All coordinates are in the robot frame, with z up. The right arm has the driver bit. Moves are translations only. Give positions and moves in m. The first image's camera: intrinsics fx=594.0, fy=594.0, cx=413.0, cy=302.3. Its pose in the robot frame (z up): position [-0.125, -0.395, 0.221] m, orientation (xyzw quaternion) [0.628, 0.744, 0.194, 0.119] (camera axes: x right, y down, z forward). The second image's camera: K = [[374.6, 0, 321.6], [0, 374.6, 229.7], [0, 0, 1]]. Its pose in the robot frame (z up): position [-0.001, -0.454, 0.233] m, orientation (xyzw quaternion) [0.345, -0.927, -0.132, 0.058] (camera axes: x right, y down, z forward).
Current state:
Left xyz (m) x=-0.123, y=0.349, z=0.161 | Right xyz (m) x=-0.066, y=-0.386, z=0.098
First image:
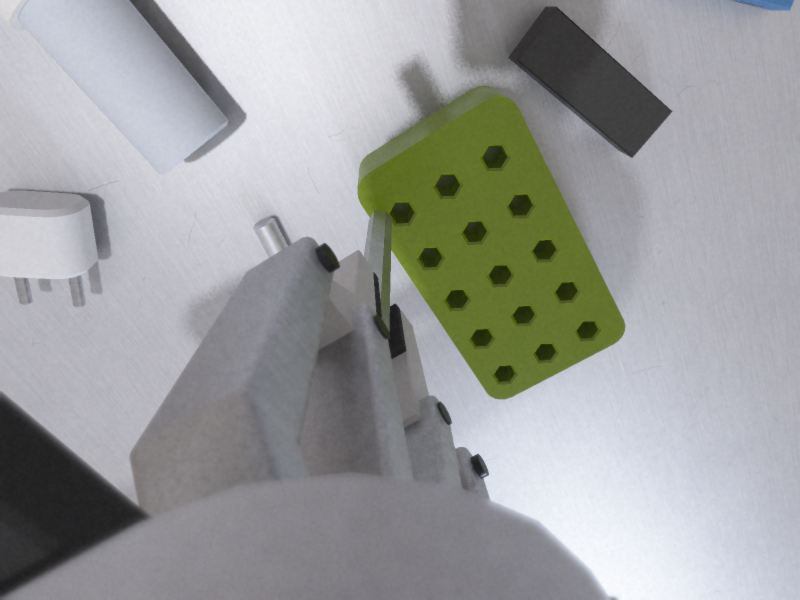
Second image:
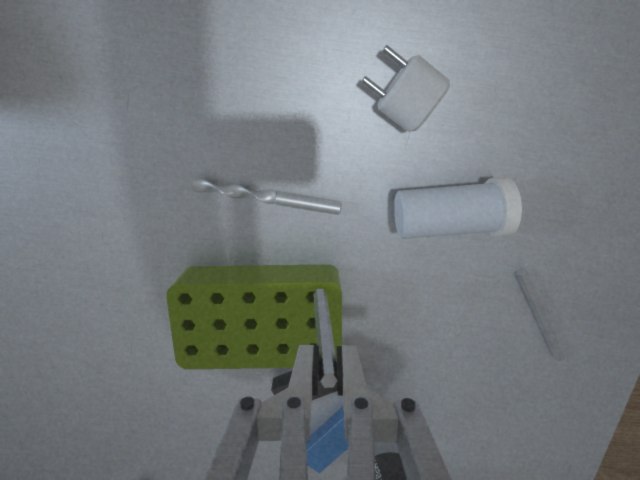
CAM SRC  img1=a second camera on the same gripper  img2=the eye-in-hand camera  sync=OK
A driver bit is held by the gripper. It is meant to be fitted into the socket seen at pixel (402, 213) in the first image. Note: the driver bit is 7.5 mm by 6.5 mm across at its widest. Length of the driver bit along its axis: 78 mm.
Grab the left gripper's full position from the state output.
x=-0.123, y=0.349, z=0.161

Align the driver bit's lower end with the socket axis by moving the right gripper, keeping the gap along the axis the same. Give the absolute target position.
x=-0.067, y=-0.379, z=0.098
